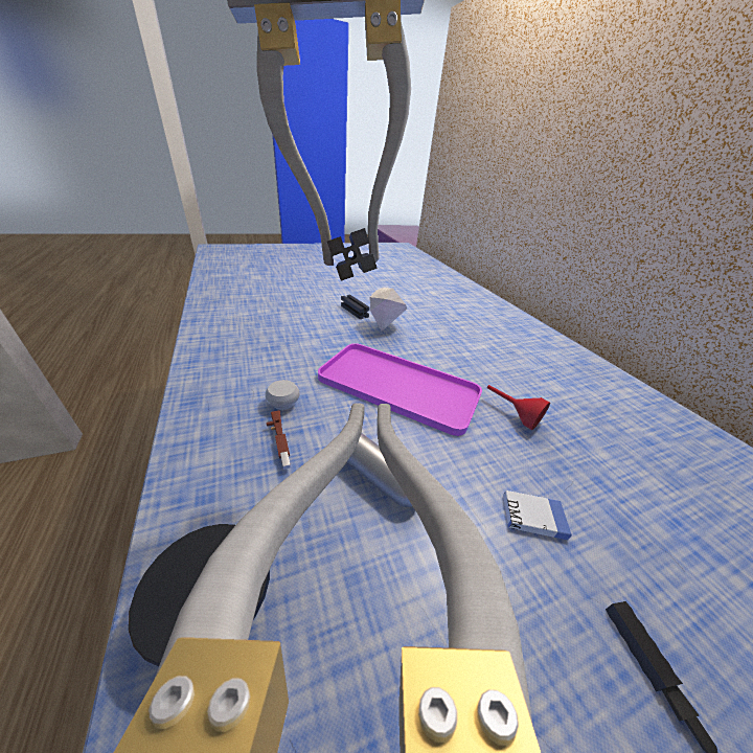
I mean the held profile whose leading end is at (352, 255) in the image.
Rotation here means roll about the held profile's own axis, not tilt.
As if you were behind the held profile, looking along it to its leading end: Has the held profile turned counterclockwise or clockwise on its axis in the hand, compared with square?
clockwise

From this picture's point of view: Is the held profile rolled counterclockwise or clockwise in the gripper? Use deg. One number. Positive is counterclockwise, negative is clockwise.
14

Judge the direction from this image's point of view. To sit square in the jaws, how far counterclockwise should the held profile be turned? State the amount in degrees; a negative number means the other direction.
-14
